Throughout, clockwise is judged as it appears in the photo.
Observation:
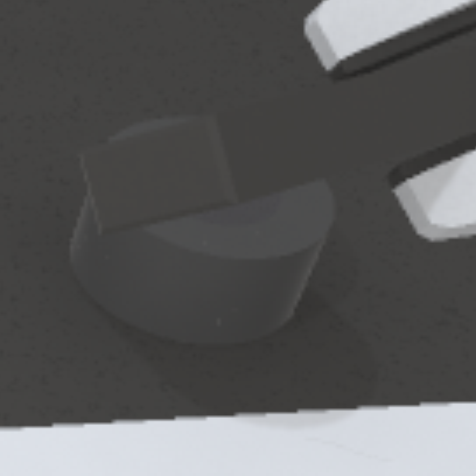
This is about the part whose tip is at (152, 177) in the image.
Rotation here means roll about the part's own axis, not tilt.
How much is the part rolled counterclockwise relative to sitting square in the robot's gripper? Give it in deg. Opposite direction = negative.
-15.4
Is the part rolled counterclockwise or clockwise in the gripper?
clockwise
